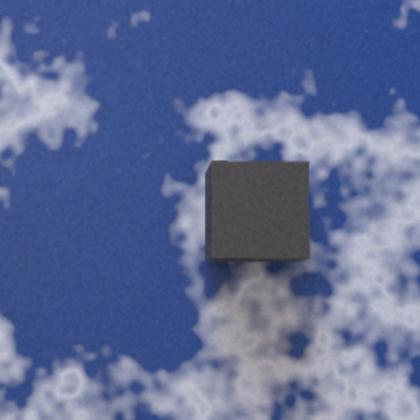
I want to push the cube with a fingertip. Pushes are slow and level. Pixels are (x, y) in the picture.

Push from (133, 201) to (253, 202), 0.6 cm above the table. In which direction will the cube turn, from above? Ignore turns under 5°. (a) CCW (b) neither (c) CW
c
